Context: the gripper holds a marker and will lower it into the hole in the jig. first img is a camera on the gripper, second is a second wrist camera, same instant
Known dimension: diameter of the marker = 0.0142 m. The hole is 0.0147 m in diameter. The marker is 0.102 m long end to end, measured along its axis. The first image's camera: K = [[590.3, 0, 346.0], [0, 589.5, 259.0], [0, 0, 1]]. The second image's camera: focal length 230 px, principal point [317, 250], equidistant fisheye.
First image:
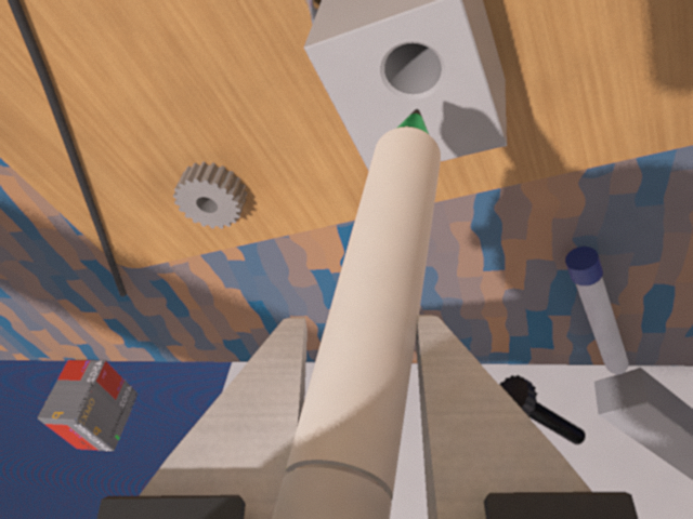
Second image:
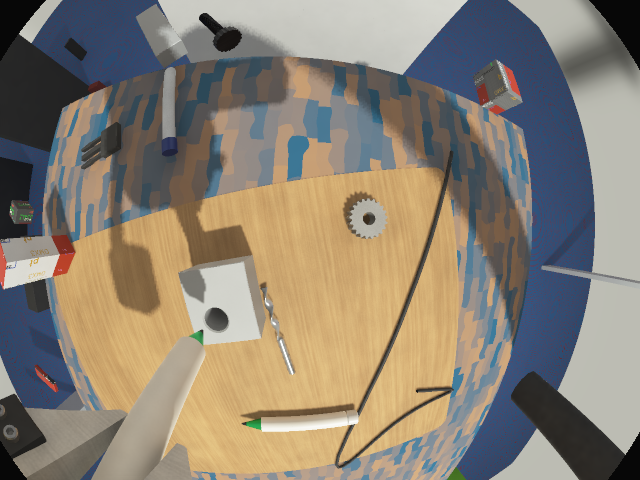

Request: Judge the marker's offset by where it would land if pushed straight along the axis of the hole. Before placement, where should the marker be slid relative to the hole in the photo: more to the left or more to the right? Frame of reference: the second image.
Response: It should be slid more to the right.

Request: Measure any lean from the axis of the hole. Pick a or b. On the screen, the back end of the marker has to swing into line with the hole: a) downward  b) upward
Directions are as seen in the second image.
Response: b
